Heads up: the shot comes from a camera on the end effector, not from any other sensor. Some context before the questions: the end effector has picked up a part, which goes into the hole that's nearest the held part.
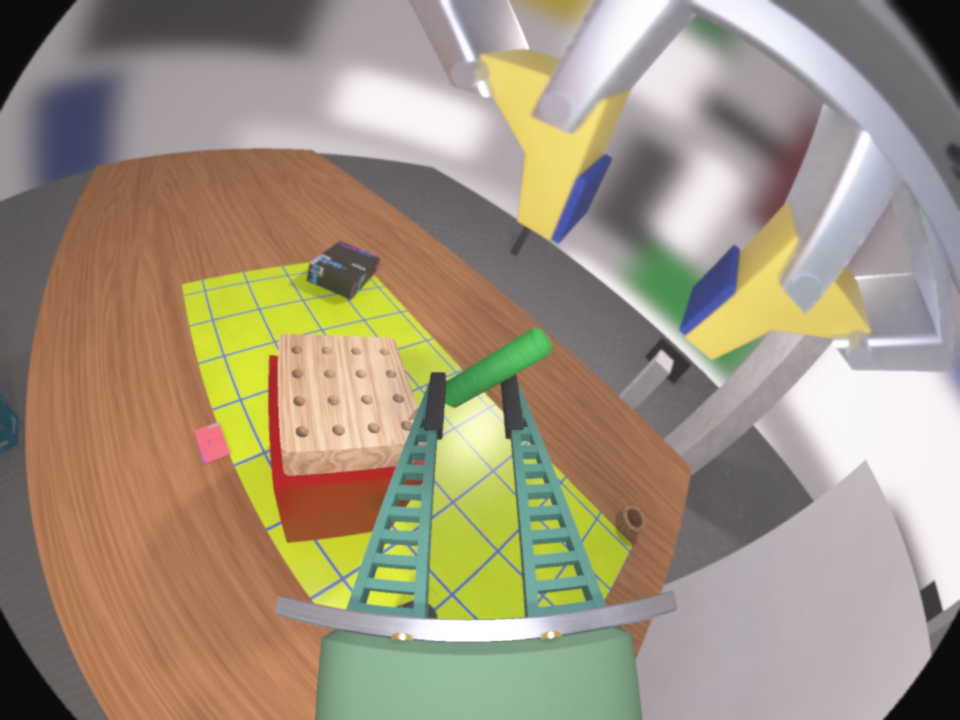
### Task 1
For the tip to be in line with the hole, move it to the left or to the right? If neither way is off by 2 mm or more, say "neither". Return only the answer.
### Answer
neither

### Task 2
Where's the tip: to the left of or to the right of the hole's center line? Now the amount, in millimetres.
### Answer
Left, 0.7 mm

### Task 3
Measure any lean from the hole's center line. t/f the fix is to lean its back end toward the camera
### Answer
true

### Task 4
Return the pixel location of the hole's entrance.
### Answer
(406, 425)

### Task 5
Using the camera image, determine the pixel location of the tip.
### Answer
(408, 419)

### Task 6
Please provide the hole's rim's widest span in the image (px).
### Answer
13 px

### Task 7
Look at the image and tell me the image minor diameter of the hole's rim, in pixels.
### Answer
10 px

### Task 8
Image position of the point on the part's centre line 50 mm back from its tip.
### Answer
(495, 368)

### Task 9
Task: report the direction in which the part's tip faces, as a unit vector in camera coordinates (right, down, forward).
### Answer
[-0.78, 0.48, 0.39]

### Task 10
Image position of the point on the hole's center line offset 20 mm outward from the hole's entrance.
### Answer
(418, 400)

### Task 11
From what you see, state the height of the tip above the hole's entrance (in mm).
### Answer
7.1 mm

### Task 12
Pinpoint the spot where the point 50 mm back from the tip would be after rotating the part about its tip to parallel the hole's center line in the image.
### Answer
(445, 340)
